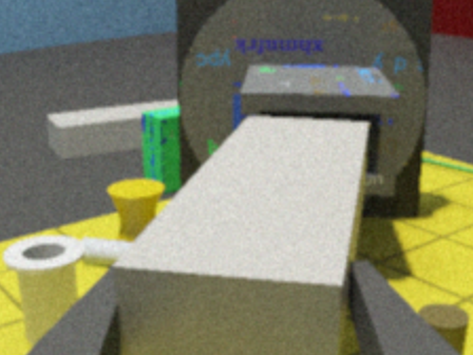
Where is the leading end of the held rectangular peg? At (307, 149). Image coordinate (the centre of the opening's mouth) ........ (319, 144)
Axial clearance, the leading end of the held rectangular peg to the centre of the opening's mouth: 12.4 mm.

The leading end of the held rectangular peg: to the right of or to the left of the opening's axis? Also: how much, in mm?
4.7 mm left
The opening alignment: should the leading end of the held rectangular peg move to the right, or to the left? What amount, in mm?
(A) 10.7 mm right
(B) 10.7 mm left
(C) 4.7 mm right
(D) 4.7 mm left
C
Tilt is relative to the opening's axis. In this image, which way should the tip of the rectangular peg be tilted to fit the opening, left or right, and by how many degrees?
Left, 8 degrees
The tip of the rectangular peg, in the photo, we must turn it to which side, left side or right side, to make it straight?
left
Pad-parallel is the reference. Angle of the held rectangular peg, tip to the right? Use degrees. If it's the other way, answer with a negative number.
12
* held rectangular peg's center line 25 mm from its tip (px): (297, 170)
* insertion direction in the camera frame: [0.05, -0.38, 0.92]
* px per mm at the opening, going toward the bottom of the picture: 2.7
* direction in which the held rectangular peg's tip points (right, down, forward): [0.19, -0.37, 0.91]
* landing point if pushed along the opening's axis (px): (306, 140)
